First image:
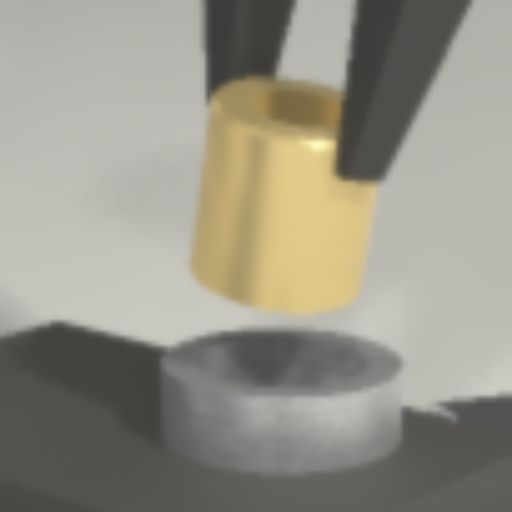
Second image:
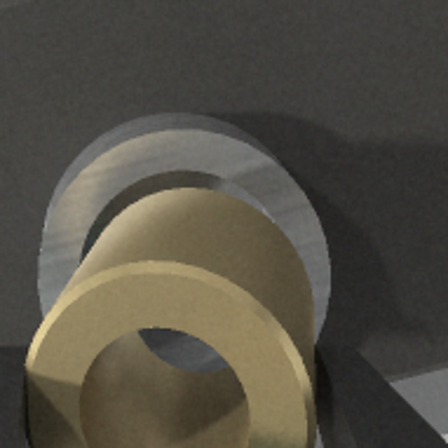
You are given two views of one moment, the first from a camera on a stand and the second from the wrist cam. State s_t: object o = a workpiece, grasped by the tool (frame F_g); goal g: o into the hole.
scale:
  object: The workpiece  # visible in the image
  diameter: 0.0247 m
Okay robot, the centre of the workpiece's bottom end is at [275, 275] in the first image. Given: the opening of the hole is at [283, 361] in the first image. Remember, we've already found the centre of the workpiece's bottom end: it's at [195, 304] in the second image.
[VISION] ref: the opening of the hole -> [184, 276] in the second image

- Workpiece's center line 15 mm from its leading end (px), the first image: [289, 178]
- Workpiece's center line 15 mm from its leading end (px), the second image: [178, 362]
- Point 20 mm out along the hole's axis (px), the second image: [201, 344]
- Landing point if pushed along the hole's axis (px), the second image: [184, 264]
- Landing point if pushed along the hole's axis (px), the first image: [274, 362]

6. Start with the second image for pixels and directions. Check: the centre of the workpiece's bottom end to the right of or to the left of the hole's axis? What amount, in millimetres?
0.5 mm right

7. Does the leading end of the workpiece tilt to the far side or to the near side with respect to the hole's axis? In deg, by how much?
3 deg to the far side

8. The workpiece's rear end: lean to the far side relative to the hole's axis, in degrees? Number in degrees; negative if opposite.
-3

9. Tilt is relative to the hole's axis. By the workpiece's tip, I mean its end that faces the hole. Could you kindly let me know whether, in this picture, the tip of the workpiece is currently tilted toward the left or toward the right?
The tip is tilted toward the right.

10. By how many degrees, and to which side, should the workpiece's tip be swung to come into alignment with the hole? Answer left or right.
11 degrees, left

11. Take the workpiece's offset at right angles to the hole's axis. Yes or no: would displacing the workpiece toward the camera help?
No

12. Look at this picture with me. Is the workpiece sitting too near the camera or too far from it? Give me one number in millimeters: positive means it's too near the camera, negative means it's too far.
+1.4 mm

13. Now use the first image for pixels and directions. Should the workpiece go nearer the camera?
No
